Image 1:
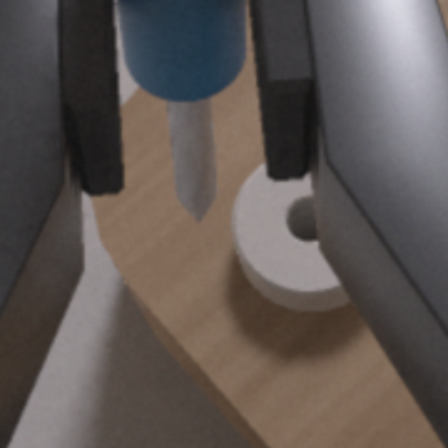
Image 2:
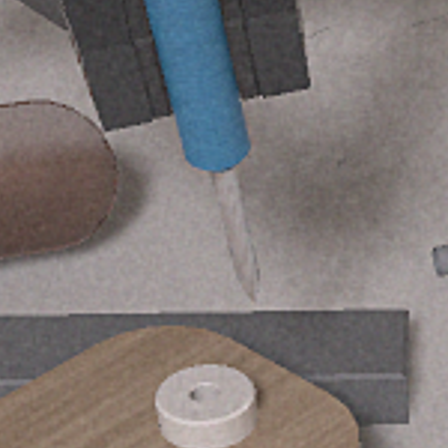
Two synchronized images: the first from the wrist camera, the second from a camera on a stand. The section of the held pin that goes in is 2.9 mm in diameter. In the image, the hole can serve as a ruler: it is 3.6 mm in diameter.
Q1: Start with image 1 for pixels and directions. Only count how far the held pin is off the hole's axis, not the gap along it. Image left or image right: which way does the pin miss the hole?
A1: Image left
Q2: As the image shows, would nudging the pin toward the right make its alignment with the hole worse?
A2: No
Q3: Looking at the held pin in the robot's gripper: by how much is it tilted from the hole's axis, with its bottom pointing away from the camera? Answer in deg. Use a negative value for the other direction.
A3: -6.2
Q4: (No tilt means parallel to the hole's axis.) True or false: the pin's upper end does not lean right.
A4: false
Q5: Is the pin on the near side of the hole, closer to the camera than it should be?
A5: Yes
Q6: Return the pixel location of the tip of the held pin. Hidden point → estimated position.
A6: (198, 219)
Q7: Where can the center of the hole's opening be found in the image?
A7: (309, 219)
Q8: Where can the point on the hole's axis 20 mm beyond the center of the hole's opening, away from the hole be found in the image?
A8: (289, 123)
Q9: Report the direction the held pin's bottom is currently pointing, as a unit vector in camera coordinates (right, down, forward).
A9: [0.04, 0.53, 0.85]
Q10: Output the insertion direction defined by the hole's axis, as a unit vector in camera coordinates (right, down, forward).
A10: [0.13, 0.40, 0.90]
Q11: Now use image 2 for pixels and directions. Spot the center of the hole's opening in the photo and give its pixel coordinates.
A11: (204, 392)
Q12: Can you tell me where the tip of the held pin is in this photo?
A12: (254, 301)
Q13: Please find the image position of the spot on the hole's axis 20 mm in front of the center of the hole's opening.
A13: (184, 253)
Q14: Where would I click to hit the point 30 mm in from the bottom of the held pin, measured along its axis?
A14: (204, 95)
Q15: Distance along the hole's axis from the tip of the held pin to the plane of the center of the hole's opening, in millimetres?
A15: 10.4 mm
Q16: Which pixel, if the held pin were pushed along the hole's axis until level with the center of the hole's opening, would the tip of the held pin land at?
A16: (263, 371)
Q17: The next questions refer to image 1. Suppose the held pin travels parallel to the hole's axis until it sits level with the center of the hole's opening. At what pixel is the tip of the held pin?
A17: (215, 262)
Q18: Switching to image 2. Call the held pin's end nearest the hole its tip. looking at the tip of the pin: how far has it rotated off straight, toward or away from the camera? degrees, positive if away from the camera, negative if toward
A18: +7.6°
